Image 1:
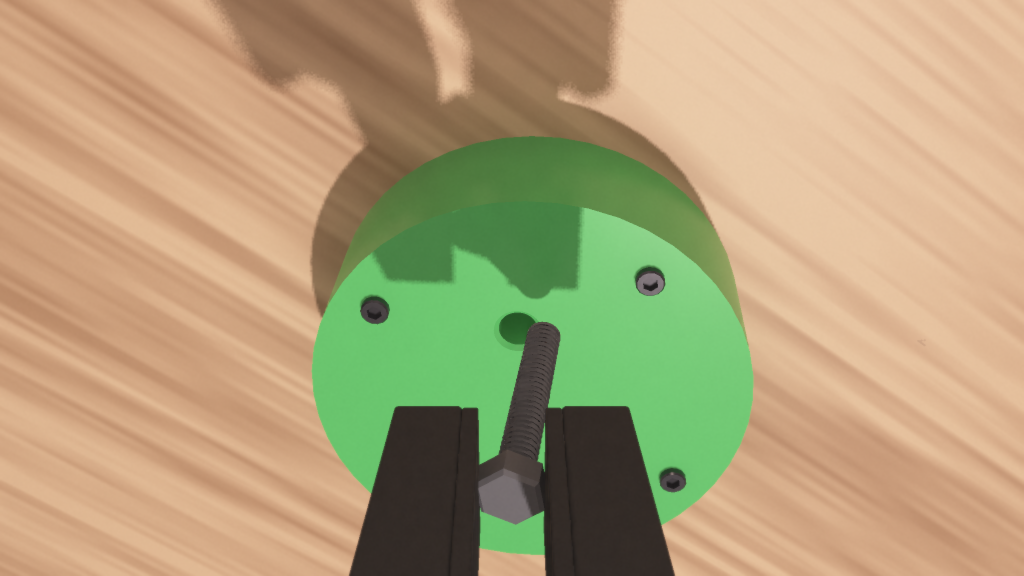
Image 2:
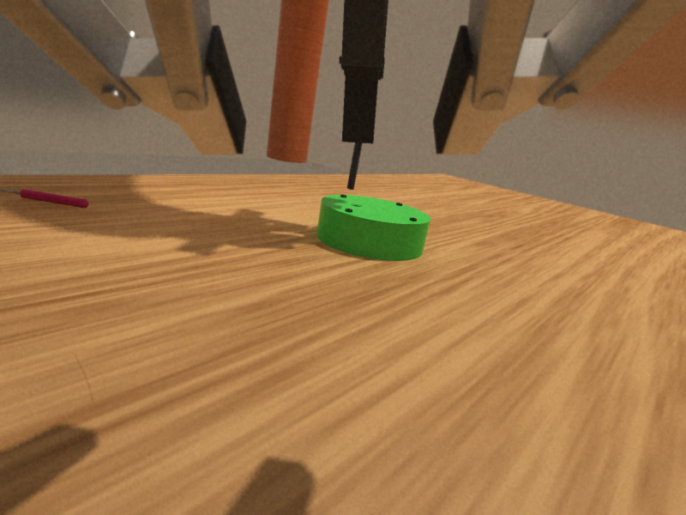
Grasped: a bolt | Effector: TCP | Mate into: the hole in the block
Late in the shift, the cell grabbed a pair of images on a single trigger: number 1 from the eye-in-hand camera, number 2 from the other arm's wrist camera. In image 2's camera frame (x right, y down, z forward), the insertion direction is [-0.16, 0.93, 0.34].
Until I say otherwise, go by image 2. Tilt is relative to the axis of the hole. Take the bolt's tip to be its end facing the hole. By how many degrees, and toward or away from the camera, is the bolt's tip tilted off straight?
4.9 degrees, away from the camera.

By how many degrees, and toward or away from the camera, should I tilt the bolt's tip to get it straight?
4.9 degrees, toward the camera.

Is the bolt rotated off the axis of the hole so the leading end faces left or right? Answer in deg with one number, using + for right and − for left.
-0.8
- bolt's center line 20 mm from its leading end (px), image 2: [355, 162]
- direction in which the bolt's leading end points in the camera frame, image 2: [-0.16, 0.89, 0.42]
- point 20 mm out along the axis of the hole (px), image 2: [360, 178]
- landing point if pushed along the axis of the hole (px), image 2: [348, 202]
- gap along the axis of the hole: 11 mm
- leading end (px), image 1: [544, 334]
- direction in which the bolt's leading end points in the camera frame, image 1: [0.15, -0.54, 0.83]

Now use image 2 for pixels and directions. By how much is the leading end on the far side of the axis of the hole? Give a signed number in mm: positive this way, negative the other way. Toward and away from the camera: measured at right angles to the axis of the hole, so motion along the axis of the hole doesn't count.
5

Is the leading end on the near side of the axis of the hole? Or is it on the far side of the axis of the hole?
far side
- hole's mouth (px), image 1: [517, 331]
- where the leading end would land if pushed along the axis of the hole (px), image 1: [546, 301]
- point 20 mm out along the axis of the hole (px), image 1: [511, 398]
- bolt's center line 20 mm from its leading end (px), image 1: [528, 407]
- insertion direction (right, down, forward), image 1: [0.06, -0.53, 0.85]
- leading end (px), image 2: [350, 188]
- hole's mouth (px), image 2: [356, 205]
